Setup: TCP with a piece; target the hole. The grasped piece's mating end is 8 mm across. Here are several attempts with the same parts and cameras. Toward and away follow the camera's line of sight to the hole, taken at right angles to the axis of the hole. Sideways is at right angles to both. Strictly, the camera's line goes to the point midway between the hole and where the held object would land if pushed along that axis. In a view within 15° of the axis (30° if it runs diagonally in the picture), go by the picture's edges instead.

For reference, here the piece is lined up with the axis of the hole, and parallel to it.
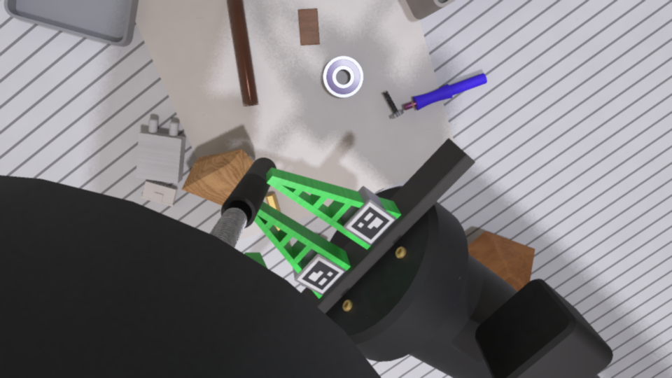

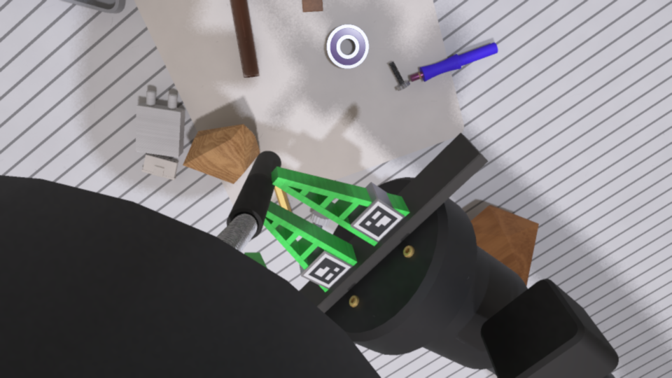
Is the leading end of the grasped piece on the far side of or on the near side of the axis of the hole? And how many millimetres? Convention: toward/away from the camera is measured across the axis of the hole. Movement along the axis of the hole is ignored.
Near side, 0.2 mm
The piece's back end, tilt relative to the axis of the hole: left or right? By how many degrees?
Left, 7.7°
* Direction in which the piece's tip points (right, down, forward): [0.05, -0.22, 0.97]

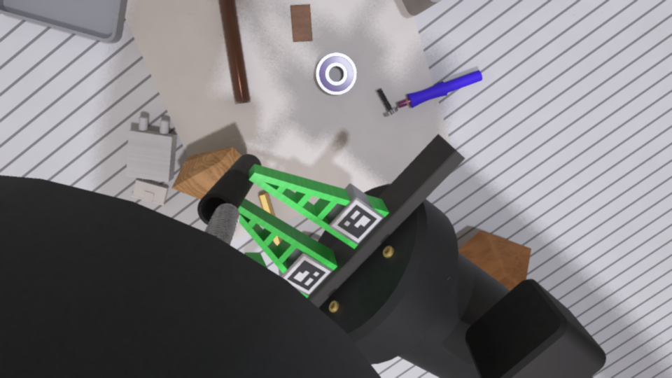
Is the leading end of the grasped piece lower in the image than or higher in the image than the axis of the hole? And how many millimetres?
Lower, 1.1 mm
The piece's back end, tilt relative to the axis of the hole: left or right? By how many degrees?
Right, 2.8°
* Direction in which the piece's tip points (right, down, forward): [-0.08, -0.33, 0.94]

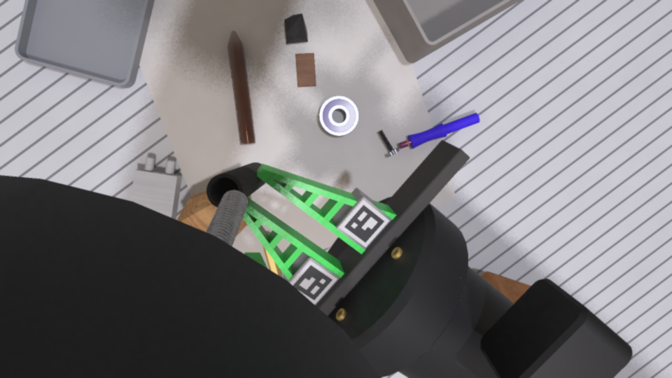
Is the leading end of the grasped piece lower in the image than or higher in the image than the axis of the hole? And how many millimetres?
Lower, 2.6 mm
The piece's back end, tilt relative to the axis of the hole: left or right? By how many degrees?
Left, 1.1°
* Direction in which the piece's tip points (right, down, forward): [-0.01, -0.46, 0.89]
